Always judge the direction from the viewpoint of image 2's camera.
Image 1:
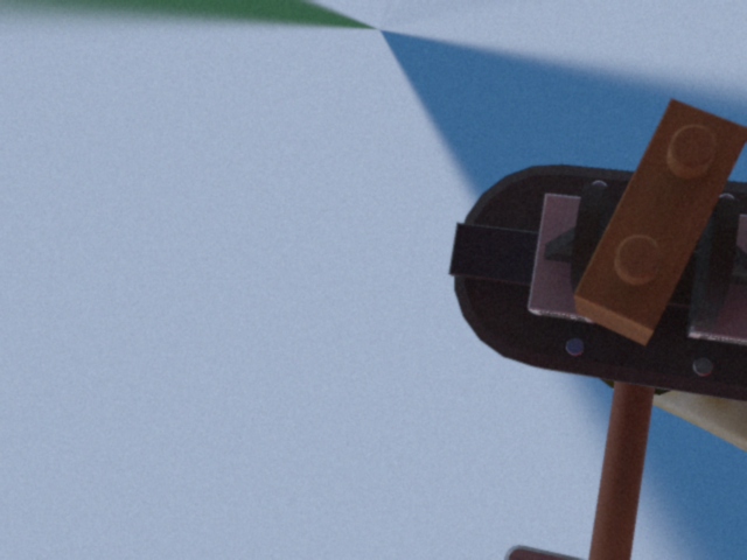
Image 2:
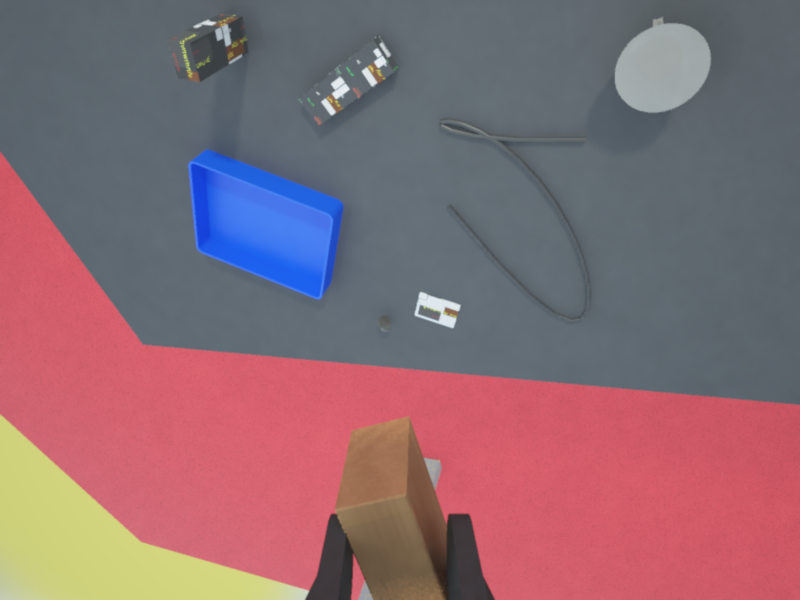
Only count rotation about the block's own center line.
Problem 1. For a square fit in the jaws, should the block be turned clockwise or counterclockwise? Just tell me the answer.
Clockwise

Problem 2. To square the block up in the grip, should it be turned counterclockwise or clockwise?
Clockwise
